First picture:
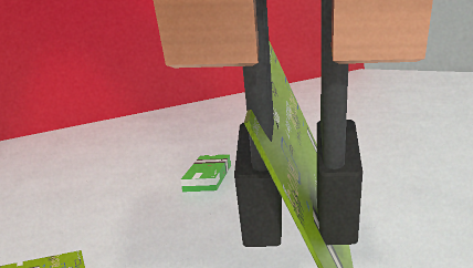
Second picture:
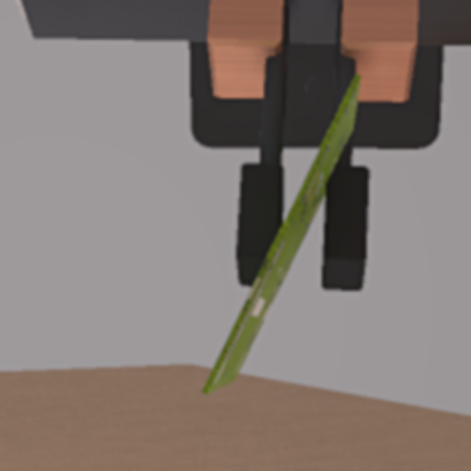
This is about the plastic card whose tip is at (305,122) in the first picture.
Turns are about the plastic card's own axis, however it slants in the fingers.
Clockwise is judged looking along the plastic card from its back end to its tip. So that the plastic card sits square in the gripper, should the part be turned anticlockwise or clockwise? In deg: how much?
clockwise, 23.2°
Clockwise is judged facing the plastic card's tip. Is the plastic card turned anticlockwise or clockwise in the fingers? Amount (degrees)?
clockwise, 23.2°
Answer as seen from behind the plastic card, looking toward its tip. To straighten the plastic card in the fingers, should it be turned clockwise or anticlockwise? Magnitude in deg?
clockwise, 23.2°
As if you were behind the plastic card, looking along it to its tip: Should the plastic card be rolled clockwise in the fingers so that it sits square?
yes
